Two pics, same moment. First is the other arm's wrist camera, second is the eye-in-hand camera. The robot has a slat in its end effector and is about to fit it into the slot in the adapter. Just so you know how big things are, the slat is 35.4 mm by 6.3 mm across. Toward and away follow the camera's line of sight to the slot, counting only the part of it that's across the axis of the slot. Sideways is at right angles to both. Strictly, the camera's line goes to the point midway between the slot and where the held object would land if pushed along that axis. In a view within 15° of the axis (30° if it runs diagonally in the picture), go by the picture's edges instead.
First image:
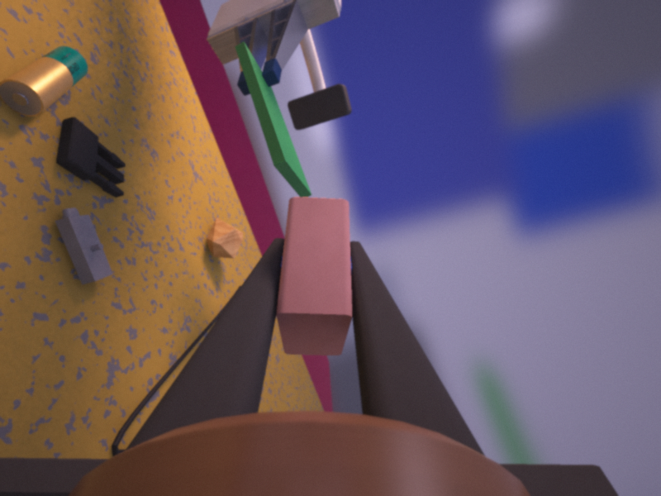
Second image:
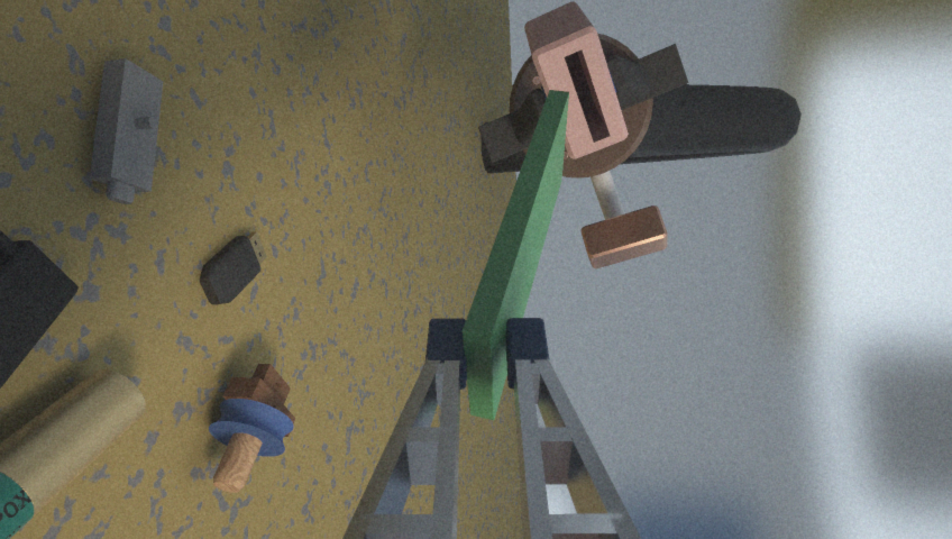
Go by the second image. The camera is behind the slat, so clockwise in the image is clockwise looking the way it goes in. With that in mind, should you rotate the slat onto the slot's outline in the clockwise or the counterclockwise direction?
Rotate it in the counterclockwise direction.
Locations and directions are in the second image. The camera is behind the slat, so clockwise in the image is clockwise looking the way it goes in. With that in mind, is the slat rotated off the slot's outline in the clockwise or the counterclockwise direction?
It's rotated off in the clockwise direction.
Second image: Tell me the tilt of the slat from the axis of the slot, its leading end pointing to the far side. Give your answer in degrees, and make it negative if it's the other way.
-6.4
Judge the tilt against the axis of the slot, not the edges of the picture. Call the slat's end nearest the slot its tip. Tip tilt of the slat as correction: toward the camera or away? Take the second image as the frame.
As correction, the tip should be tilted 6.4° away from the camera.
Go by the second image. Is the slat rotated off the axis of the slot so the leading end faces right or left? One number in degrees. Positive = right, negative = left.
19.5
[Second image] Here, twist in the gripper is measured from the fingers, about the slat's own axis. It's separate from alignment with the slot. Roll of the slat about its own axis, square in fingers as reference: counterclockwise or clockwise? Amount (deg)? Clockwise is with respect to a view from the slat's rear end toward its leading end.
counterclockwise, 2.0°
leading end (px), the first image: (294, 181)
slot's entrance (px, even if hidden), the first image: (322, 228)
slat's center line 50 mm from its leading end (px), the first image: (271, 117)
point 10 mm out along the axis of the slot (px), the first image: (322, 212)
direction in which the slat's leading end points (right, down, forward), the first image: [0.32, 0.85, -0.42]
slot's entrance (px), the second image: (588, 98)
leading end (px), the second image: (556, 137)
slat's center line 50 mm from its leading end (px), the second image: (523, 239)
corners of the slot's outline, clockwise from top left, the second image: (564, 57), (581, 49), (610, 136), (593, 142)
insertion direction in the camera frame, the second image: [0.01, -0.56, 0.83]
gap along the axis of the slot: 32.7 mm
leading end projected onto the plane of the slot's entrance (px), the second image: (547, 105)
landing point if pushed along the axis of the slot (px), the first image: (289, 231)
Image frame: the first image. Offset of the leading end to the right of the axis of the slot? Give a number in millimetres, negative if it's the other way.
-15.0
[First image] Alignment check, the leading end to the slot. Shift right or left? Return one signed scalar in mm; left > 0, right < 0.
-15.0
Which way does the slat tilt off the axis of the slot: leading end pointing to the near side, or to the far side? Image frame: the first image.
far side
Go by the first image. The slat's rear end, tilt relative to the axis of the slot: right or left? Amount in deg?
left, 19.7°
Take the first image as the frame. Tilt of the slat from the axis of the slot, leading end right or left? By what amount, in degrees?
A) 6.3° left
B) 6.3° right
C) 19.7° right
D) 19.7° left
C
